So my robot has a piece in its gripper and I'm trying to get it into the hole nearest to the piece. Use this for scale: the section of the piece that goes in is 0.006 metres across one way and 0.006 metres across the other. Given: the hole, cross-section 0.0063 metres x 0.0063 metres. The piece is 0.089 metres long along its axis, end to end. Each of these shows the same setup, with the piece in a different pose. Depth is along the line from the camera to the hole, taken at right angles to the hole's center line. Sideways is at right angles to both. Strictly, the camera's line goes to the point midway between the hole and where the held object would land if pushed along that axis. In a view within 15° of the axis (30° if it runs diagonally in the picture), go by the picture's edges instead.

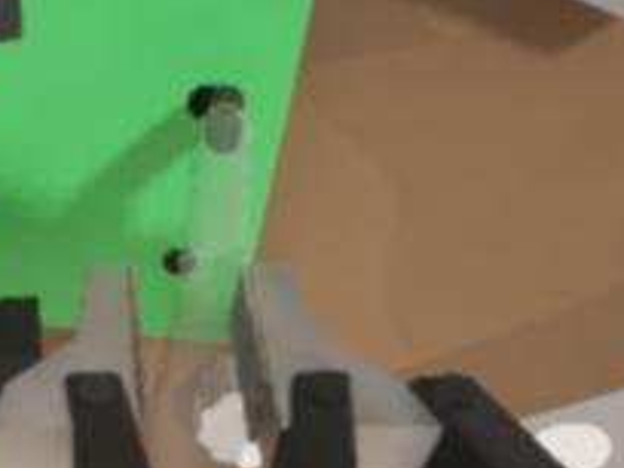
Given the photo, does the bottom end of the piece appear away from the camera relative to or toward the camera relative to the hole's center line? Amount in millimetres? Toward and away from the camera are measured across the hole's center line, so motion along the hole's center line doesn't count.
Toward, 0.8 mm
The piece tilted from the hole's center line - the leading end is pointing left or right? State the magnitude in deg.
Right, 8°
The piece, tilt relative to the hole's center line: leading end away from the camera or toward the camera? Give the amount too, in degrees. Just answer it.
Toward, 9°

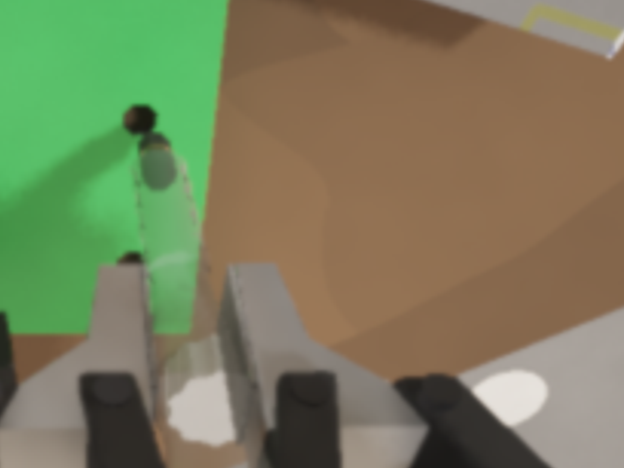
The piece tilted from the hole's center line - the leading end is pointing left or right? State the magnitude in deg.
Left, 1°
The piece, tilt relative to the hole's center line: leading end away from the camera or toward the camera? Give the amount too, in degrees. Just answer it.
Away, 3°

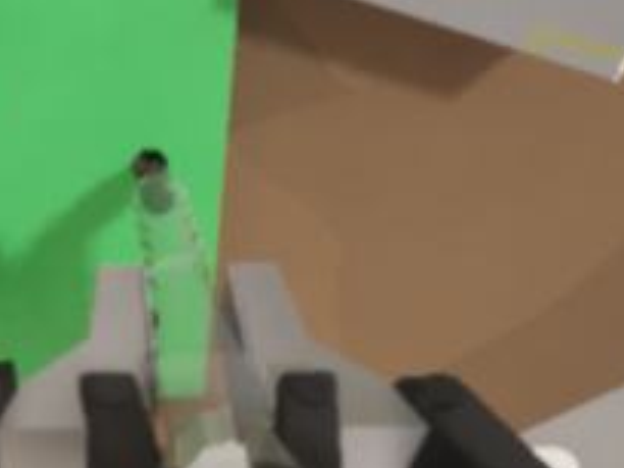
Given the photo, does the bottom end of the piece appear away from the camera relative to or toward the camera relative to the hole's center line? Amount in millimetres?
0.0 mm
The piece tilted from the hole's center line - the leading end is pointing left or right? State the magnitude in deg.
0°
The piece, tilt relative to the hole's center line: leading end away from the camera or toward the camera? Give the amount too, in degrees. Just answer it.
0°

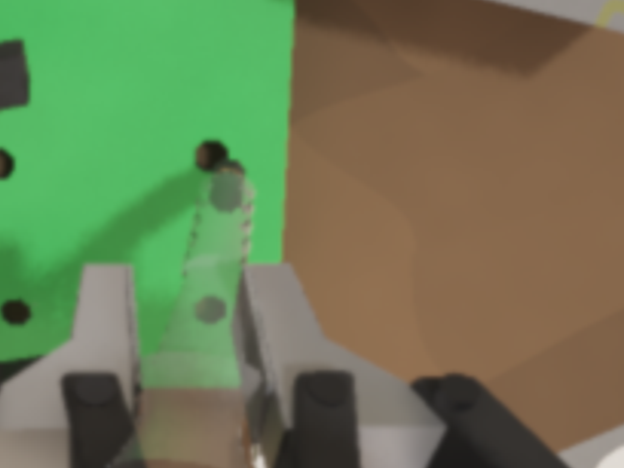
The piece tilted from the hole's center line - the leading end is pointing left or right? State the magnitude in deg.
Right, 6°

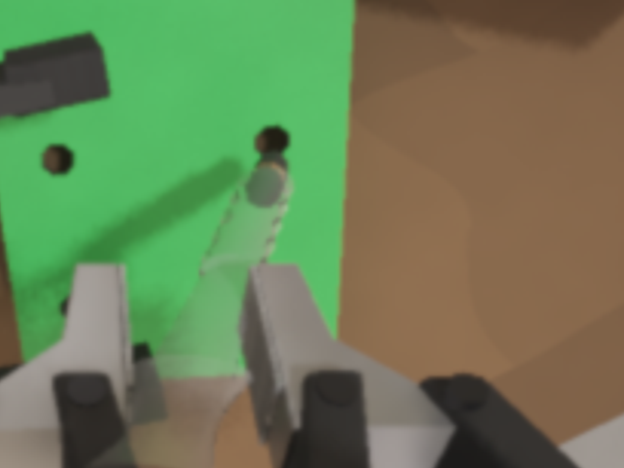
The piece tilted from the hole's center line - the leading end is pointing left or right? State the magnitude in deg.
Right, 16°

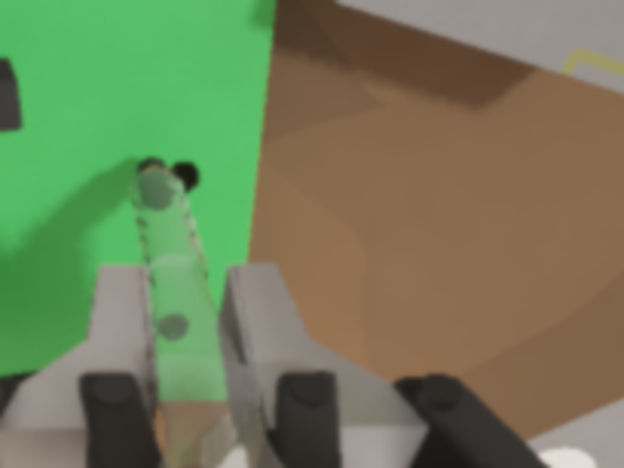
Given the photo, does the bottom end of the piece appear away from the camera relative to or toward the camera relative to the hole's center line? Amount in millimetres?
Toward, 6.3 mm
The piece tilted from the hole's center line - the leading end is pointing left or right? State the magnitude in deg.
0°
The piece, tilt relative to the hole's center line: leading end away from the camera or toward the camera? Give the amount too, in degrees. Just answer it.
0°

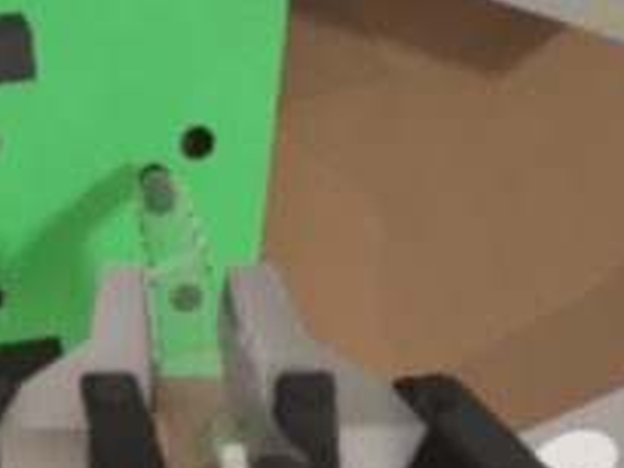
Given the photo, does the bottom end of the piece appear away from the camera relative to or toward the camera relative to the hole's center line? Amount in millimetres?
Away, 0.3 mm
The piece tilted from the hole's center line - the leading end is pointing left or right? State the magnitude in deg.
Left, 1°
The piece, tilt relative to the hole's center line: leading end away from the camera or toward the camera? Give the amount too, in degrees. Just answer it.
0°

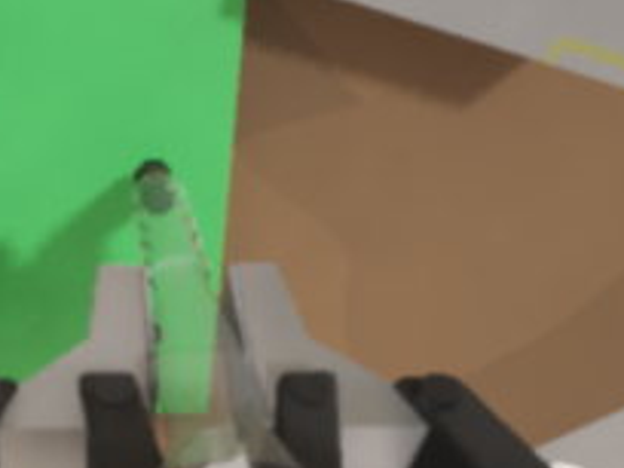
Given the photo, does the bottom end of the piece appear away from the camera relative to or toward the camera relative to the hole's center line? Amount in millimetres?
Toward, 0.1 mm
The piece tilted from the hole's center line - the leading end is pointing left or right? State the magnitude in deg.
0°
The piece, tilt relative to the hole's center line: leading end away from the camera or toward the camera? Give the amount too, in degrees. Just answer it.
0°
